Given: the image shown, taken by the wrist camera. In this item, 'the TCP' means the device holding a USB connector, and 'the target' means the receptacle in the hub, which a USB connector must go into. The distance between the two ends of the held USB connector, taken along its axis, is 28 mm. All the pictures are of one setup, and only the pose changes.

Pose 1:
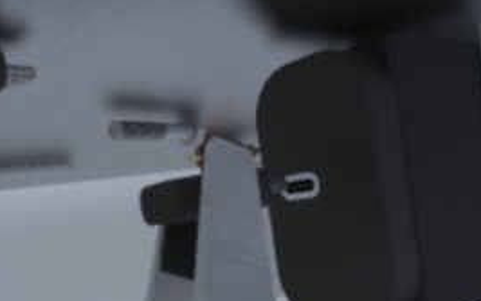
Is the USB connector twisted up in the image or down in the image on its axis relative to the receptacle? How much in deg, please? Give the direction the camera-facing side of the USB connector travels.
up, 3 degrees
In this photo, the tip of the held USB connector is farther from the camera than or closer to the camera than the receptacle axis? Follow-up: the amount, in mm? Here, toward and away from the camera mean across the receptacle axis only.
closer, 1.6 mm
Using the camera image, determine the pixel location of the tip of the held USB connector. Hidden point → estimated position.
(274, 186)

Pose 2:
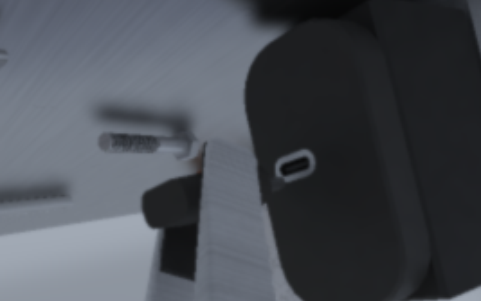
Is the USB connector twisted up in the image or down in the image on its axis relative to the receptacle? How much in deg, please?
up, 3 degrees
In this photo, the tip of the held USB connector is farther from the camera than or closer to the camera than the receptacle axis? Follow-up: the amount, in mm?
farther, 3.4 mm
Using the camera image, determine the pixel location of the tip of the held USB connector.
(270, 186)

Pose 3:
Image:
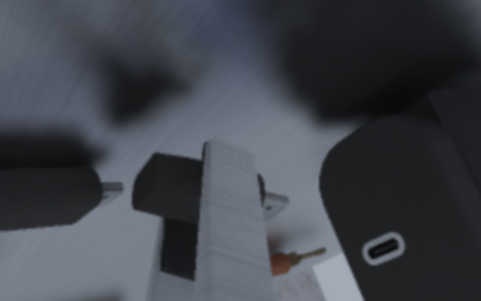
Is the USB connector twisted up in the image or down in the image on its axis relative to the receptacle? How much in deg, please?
up, 2 degrees
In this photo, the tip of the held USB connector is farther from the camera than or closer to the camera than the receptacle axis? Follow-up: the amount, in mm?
farther, 2.5 mm
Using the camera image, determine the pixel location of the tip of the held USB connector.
(277, 209)
